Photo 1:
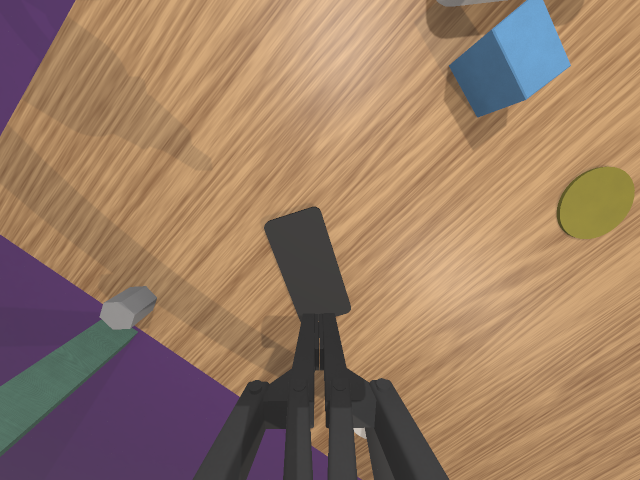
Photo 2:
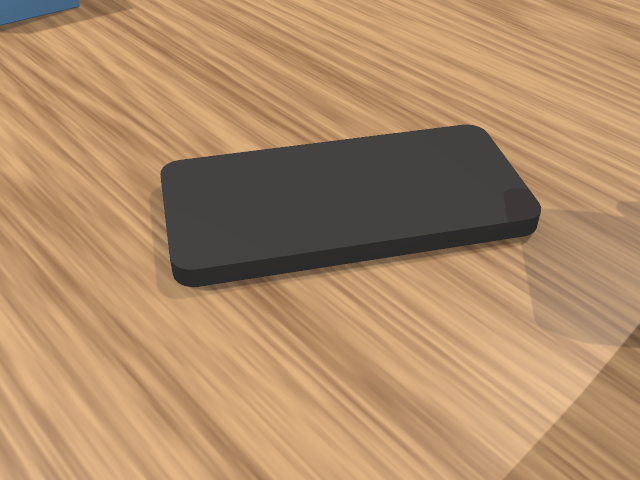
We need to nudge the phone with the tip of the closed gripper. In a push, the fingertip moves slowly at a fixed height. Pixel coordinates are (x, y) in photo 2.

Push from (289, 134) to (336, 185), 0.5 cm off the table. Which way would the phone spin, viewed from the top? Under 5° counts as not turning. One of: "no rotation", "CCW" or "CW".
no rotation
